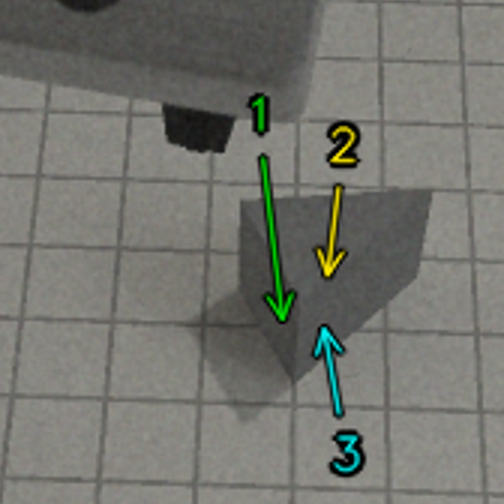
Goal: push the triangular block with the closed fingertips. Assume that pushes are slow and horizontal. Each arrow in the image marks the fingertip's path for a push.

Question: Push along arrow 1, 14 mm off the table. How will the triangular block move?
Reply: It slides, and turns counterclockwise by about 55° (seen from above).
